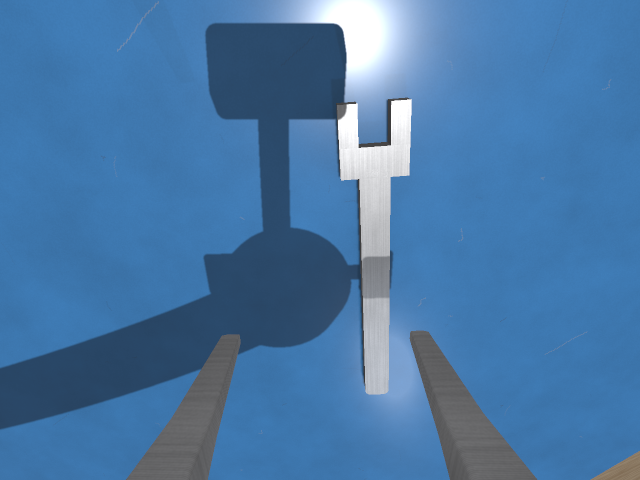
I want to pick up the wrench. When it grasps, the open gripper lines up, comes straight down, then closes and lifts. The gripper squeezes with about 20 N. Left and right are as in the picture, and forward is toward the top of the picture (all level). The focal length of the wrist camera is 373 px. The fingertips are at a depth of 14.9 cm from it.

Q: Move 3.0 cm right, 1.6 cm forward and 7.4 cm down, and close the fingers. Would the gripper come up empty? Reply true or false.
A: false

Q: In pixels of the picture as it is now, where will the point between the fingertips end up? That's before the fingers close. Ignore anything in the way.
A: (376, 226)

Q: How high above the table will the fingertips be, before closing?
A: 0.6 cm

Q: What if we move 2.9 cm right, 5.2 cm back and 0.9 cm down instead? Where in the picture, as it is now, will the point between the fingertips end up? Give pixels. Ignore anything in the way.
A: (384, 409)

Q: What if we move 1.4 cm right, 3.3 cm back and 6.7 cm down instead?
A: (346, 304)

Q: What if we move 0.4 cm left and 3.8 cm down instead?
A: (314, 285)

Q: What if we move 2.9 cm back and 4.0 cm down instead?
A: (323, 329)

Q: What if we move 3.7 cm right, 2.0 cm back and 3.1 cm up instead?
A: (430, 439)

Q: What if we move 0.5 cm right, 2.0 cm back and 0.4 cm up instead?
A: (335, 381)

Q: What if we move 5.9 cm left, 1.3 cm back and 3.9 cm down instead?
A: (208, 306)
